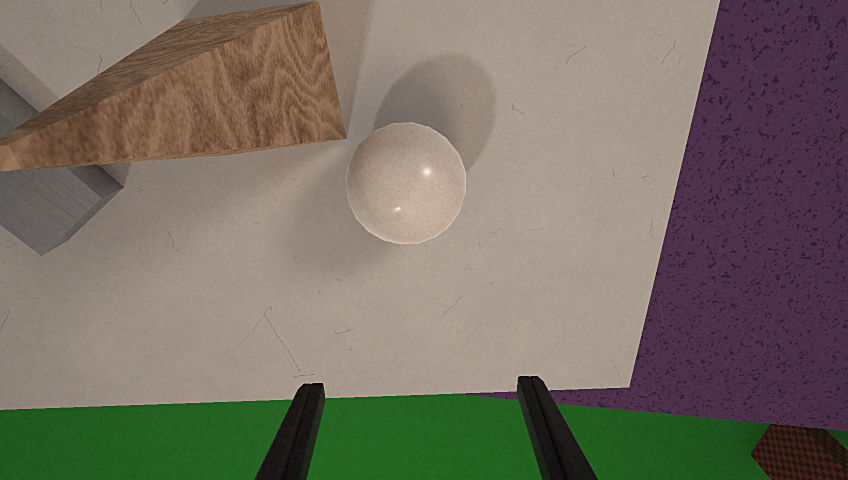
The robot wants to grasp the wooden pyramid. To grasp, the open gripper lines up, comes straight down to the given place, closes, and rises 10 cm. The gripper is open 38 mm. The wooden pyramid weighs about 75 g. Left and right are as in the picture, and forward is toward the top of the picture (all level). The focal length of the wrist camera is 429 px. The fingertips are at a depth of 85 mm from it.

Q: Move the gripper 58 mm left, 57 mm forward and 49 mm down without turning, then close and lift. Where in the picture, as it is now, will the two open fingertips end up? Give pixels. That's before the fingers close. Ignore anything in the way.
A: [98, 65] and [256, 62]

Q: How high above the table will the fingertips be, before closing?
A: 74 mm

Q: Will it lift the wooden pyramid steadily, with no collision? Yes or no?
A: Yes

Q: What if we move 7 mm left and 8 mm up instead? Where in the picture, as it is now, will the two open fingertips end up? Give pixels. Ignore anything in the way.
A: [275, 425] and [486, 418]

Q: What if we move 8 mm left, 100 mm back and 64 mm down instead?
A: [355, 458] and [443, 454]

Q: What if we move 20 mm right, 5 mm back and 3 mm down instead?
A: [425, 398] and [606, 392]

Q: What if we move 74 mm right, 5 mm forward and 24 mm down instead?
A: [639, 298] and [789, 293]

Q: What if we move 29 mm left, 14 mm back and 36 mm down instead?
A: [251, 336] and [385, 332]

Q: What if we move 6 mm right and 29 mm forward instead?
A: [342, 261] and [565, 254]

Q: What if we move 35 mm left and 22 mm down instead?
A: [195, 325] and [351, 320]
